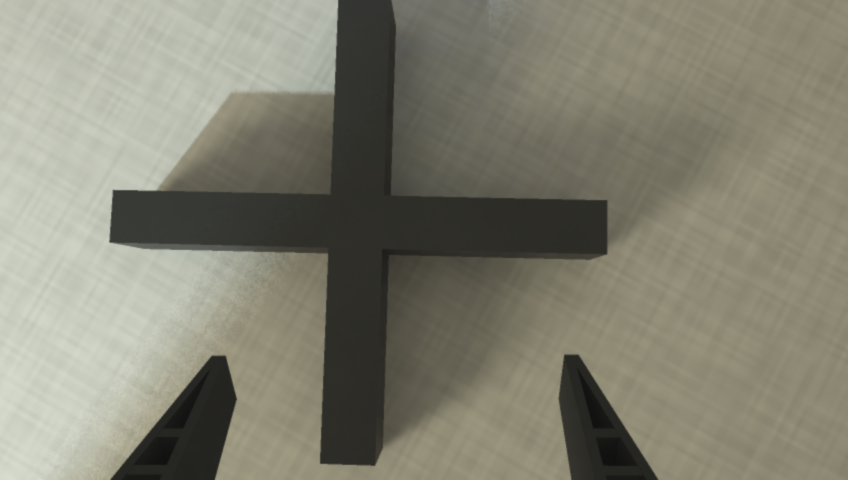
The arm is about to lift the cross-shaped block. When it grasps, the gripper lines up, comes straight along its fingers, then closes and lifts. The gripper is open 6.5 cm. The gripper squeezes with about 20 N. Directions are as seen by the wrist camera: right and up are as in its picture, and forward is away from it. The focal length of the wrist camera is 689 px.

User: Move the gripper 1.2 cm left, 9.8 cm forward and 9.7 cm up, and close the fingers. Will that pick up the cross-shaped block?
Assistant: Yes.

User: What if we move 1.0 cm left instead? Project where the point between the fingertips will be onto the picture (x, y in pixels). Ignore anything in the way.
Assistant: [343, 377]

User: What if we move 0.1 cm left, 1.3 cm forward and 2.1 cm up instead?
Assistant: [392, 268]

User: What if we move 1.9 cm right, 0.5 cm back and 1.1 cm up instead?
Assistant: [494, 326]

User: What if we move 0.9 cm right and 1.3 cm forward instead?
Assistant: [438, 365]
